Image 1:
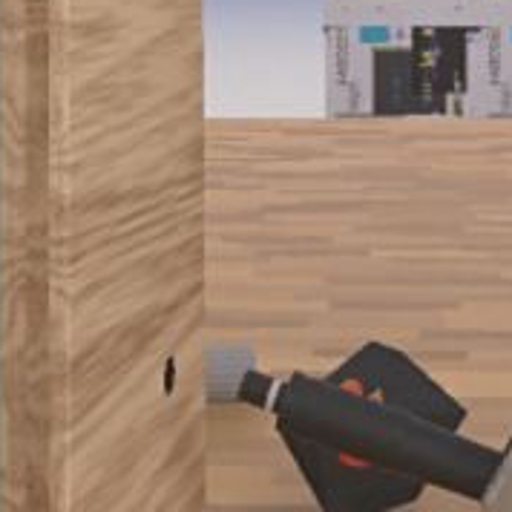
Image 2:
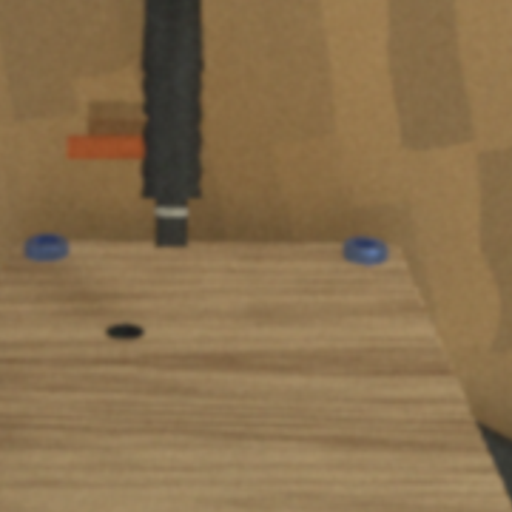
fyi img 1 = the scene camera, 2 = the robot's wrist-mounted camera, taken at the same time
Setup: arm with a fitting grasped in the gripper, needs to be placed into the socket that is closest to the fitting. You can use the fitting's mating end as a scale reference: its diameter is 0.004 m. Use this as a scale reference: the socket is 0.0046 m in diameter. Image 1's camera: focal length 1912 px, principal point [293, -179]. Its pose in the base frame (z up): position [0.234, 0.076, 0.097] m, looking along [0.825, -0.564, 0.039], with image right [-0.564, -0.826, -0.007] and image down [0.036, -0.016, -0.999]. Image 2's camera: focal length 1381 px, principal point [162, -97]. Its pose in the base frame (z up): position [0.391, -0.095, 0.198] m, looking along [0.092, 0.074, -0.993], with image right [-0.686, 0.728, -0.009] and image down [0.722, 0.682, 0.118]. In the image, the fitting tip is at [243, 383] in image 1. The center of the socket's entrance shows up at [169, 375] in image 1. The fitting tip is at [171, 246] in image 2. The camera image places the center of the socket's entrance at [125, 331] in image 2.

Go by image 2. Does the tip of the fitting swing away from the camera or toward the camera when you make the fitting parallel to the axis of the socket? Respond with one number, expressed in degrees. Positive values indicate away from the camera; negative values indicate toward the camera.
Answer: 17.3
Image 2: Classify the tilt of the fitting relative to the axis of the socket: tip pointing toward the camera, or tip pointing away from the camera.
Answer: Toward
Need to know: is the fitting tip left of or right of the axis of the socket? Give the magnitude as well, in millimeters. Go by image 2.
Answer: 5.5 mm right
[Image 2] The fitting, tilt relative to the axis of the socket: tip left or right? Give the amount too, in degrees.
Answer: 0.3° left
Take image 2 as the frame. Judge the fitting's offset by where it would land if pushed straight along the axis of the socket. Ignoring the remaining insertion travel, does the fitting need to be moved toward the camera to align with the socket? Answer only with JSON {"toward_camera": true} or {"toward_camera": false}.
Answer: {"toward_camera": false}
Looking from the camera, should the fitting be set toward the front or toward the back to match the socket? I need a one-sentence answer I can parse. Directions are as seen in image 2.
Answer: It should be set toward the back.
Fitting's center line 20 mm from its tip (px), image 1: [395, 440]
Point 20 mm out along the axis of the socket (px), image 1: [321, 383]
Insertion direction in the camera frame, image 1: [-0.98, 0.02, 0.22]
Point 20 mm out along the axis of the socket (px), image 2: [125, 173]
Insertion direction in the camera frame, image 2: [-0.01, 0.99, 0.12]
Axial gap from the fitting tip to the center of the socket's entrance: 11.2 mm
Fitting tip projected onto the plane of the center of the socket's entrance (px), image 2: [170, 335]
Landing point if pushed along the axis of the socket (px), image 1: [156, 379]
